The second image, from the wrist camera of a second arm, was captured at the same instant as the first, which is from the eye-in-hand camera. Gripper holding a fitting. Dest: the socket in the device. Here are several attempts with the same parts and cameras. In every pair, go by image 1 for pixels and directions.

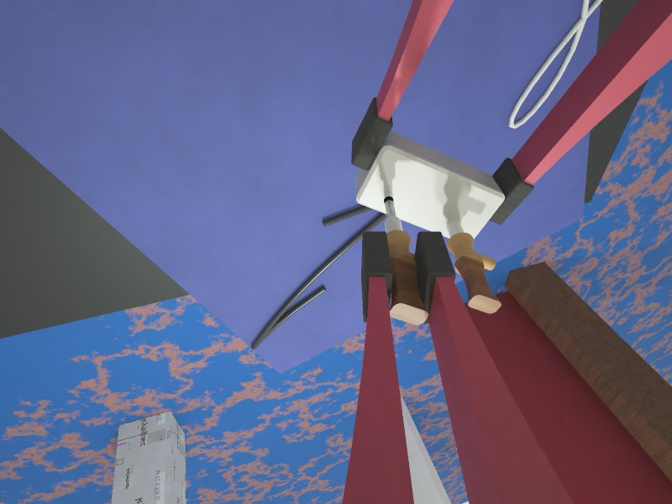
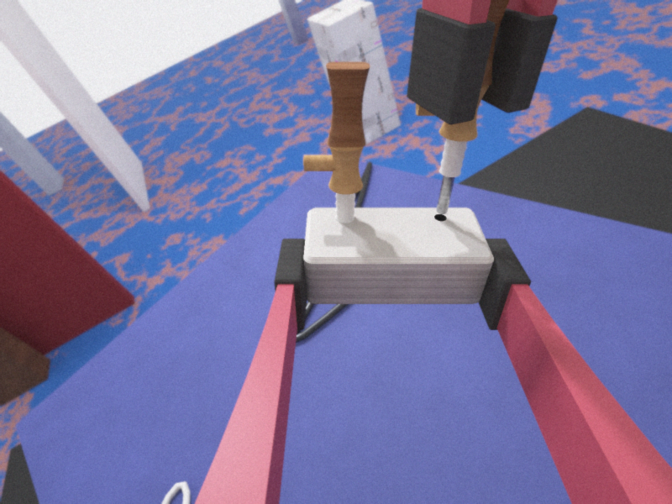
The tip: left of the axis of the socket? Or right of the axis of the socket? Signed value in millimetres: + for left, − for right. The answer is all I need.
0.0

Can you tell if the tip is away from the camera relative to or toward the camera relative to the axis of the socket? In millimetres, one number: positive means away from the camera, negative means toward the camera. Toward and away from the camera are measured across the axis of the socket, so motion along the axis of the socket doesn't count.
0.0

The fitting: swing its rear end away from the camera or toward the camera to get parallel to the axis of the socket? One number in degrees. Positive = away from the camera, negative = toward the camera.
0

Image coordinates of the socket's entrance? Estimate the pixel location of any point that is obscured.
(388, 200)

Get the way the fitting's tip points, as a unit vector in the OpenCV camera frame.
[0.01, -0.60, 0.80]

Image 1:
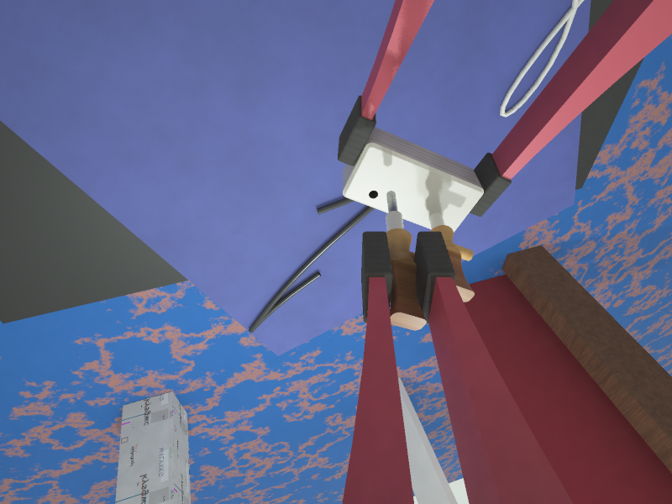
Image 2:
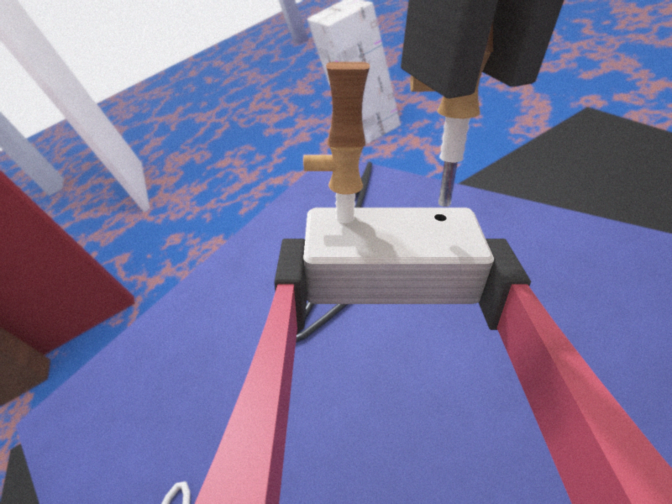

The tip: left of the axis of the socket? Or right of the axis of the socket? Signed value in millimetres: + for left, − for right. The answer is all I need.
-7.3

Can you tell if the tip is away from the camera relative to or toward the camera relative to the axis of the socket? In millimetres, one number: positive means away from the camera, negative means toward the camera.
-6.1

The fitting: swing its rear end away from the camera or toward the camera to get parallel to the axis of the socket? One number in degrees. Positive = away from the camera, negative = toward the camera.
-5

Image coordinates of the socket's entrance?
(373, 194)

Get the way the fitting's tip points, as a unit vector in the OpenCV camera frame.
[0.02, -0.70, 0.71]
